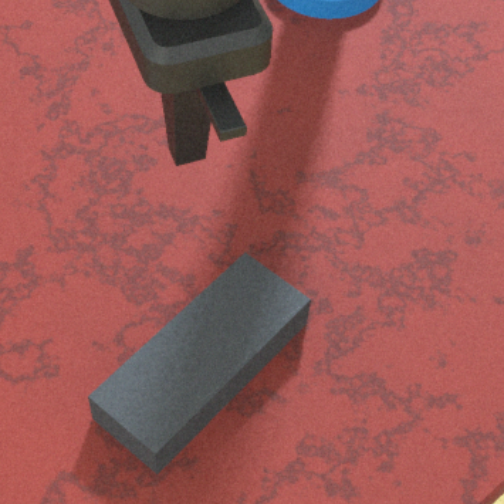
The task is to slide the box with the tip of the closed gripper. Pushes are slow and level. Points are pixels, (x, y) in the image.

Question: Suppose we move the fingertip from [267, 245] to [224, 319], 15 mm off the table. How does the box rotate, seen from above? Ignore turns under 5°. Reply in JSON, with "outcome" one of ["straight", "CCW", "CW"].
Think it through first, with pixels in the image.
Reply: In the image, it goes mostly down.
The center of mass is at [203, 358].
The push's line passes through the center of mass.
Pushing down, through the center of mass, slides it with almost no turn.
Answer: {"outcome": "straight"}
